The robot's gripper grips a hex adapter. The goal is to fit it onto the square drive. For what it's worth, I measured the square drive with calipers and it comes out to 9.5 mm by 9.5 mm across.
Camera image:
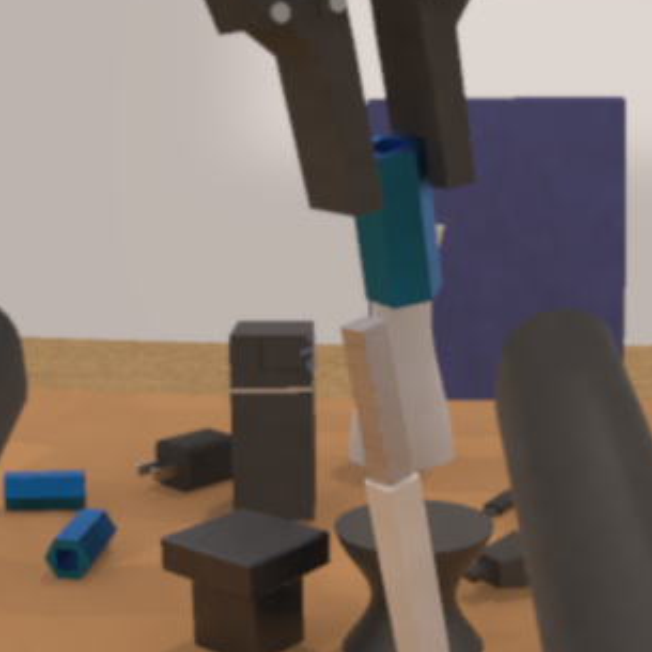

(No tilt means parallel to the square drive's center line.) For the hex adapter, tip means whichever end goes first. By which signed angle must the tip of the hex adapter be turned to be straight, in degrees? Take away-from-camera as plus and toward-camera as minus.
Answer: -9.7°

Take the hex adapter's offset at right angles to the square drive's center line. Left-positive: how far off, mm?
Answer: -12 mm

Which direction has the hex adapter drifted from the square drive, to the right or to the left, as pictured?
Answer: It has drifted to the right.

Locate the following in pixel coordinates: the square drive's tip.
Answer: (363, 323)

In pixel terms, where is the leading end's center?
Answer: (404, 292)

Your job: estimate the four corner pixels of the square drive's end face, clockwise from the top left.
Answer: (339, 327), (364, 316), (387, 319), (361, 331)

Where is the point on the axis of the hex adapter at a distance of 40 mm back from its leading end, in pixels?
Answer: (385, 150)

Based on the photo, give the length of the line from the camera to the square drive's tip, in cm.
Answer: 29.0 cm

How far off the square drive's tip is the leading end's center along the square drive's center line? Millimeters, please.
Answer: 8 mm

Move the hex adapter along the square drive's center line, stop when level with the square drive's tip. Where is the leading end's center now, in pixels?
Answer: (408, 318)

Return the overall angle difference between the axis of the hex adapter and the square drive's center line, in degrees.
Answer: 9.9°
